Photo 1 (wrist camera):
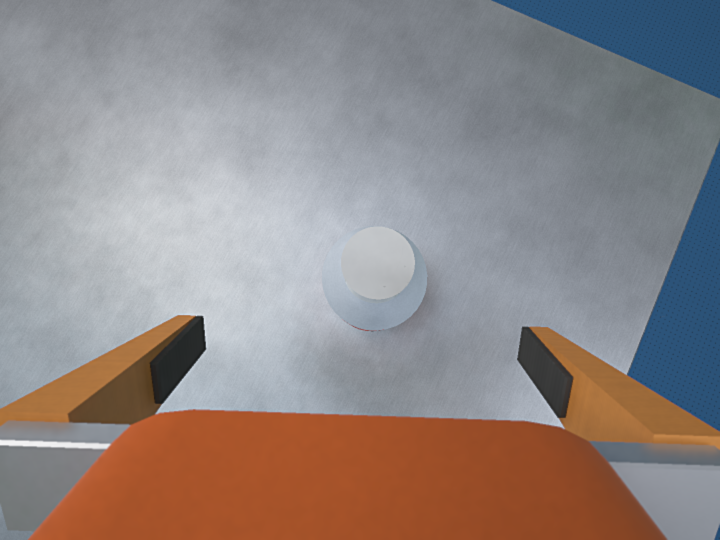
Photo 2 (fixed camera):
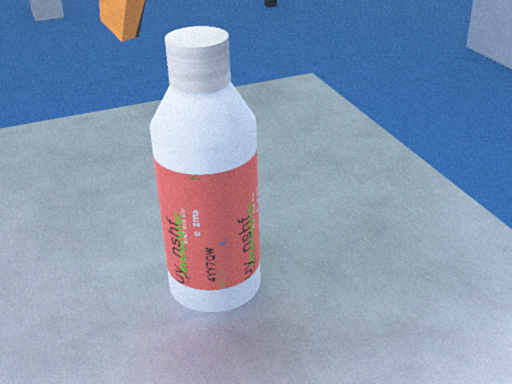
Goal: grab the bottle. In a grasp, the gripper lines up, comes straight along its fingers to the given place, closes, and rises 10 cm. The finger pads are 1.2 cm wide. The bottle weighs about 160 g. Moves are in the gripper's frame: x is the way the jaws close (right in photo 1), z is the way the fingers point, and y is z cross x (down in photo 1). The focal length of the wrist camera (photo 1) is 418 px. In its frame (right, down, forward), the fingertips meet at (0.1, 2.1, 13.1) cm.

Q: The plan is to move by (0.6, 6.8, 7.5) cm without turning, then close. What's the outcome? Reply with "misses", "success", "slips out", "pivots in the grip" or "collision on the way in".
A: misses
